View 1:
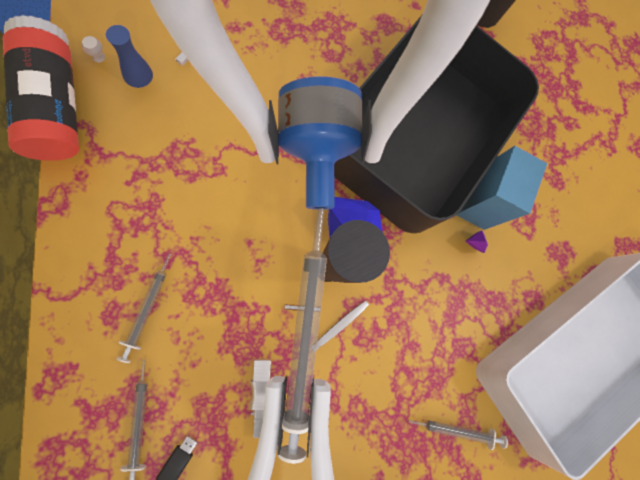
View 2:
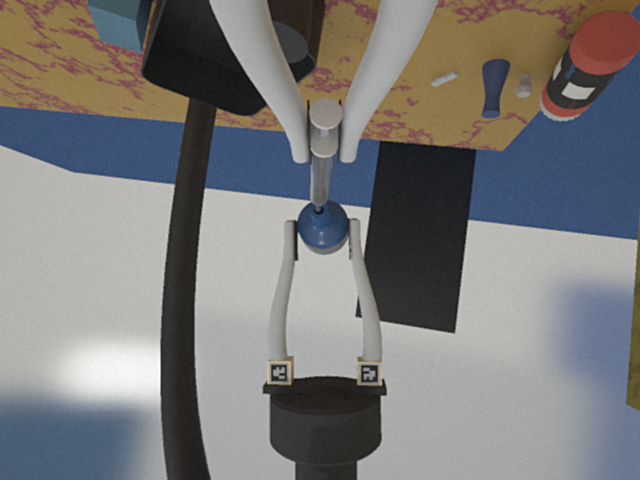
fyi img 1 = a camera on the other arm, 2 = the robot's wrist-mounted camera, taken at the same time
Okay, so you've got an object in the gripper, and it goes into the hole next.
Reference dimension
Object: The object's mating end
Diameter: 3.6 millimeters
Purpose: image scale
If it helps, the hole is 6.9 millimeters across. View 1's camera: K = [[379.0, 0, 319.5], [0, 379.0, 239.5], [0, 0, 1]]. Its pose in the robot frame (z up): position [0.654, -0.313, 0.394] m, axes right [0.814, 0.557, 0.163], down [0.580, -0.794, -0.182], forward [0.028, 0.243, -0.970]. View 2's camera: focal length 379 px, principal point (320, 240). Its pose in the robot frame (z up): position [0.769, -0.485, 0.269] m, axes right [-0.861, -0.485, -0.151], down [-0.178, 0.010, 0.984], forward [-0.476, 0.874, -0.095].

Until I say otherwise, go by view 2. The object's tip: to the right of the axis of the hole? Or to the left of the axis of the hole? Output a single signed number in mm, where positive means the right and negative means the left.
-0.5

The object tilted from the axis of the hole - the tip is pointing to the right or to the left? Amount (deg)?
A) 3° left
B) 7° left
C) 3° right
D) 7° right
B
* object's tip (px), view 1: (321, 208)
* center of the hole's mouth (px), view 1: (320, 207)
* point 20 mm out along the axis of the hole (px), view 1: (320, 250)
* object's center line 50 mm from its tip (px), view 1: (308, 314)
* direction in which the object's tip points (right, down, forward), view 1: [0.12, -0.99, 0.04]
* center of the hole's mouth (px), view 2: (319, 210)
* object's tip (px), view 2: (318, 209)
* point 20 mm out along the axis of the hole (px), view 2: (316, 199)
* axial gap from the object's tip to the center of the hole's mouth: 0.3 mm
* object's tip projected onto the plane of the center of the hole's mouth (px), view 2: (318, 209)
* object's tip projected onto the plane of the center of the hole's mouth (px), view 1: (321, 207)
